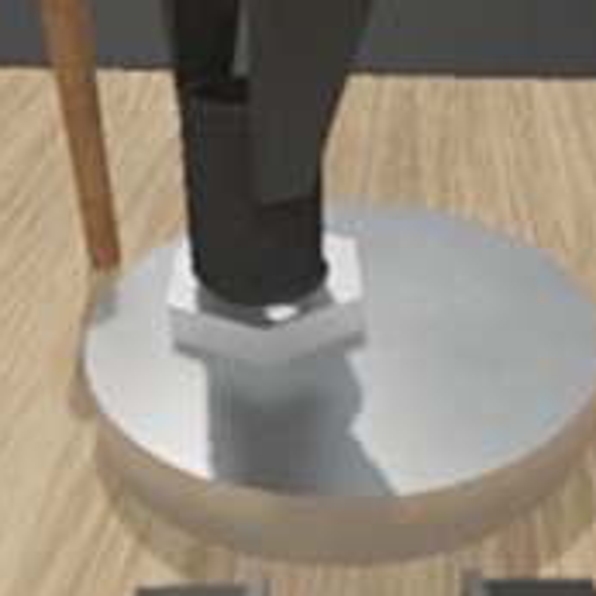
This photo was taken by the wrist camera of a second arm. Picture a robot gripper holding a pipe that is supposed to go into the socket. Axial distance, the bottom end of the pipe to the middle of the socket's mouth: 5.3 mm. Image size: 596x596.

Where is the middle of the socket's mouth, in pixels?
[265, 270]

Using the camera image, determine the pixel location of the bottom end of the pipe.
[257, 266]

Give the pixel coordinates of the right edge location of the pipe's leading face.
[324, 263]

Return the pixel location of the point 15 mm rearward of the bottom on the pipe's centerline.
[255, 214]

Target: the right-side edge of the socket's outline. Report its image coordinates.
[331, 266]

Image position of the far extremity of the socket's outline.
[263, 238]

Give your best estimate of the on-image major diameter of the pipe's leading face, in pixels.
135 px

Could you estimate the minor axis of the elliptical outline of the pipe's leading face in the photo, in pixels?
54 px

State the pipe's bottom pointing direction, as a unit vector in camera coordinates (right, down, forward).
[0.00, 0.91, 0.40]

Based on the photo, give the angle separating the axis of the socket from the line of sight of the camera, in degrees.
59.0°

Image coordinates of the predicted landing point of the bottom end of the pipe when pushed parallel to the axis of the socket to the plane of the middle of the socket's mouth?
[258, 282]

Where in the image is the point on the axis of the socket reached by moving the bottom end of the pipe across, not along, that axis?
[264, 254]

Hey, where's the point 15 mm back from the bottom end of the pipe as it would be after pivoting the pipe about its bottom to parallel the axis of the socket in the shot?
[254, 217]

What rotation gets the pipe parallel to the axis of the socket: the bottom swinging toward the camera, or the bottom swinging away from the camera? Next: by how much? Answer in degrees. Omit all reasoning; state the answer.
Away, 7.1°

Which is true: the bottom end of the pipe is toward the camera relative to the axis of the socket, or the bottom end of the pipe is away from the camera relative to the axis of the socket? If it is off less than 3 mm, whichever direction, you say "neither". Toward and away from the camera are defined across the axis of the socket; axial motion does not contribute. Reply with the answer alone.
Toward

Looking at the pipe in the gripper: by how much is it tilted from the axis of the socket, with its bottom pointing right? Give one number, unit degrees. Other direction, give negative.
-1.3

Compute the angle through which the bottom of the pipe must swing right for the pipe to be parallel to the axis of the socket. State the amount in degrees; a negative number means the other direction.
1.3
